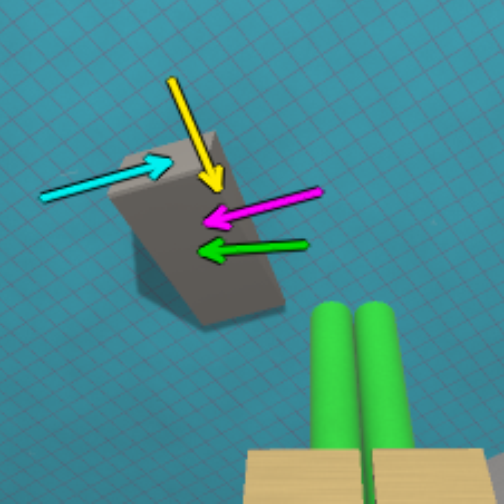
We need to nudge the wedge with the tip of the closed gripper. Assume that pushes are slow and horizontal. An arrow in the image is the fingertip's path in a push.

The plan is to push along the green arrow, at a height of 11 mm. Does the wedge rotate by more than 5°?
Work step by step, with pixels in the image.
The push goes from (304, 244) to (202, 251).
In the image, it goes mostly left.
The center of mass is at (195, 222).
The push's line passes below the center of mass.
Pushing left, below the center of mass, turns it clockwise.
Answer: Yes.
